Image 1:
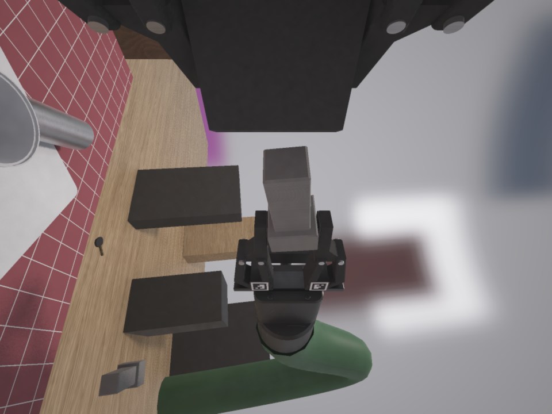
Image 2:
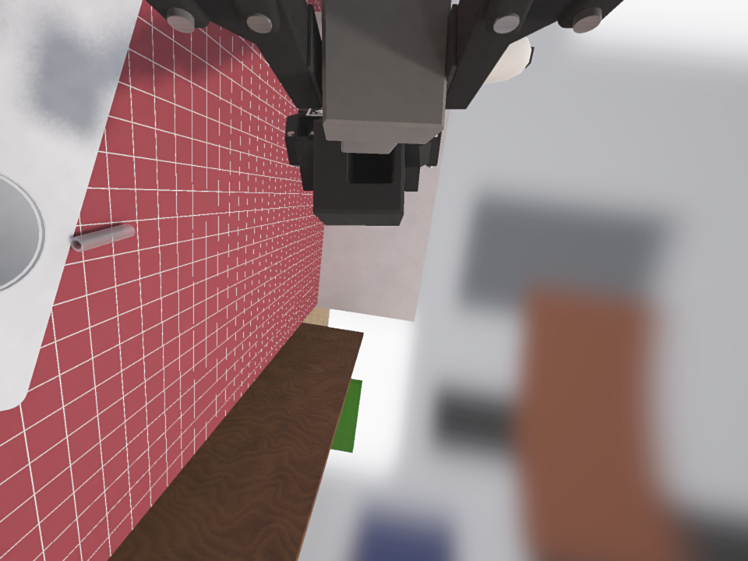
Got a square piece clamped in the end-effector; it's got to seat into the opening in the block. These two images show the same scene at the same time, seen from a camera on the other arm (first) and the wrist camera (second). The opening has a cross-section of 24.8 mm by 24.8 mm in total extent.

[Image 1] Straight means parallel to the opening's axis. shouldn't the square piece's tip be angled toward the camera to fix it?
no
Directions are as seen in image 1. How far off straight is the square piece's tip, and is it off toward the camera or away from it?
11.2°, toward the camera
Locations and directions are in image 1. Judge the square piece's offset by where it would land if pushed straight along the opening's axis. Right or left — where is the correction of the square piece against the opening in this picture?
Right
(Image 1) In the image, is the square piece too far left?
Yes
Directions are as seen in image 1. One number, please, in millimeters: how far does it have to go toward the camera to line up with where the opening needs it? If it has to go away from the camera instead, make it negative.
-7 mm
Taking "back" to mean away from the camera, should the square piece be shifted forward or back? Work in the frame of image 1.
back
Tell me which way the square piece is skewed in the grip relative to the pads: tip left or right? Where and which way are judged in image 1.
Left
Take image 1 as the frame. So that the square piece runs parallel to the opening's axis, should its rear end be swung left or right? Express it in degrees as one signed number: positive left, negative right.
5.7
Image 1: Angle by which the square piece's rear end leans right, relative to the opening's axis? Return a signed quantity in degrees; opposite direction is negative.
5.7
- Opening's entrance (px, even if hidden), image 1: (290, 108)
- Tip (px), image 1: (285, 162)
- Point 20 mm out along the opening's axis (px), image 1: (289, 147)
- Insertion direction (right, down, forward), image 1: [0.00, -0.69, -0.72]
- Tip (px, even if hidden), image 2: (366, 127)
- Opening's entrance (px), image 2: (370, 160)
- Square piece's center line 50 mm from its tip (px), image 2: (376, 90)
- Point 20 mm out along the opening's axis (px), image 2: (369, 145)
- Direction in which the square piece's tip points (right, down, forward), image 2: [-0.09, -0.20, 0.97]
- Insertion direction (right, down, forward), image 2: [0.02, -0.02, 1.00]
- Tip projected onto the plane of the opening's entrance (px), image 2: (367, 147)
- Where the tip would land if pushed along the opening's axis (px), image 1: (287, 115)
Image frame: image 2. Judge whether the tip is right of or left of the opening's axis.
Left
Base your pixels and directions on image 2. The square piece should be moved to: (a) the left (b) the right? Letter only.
b
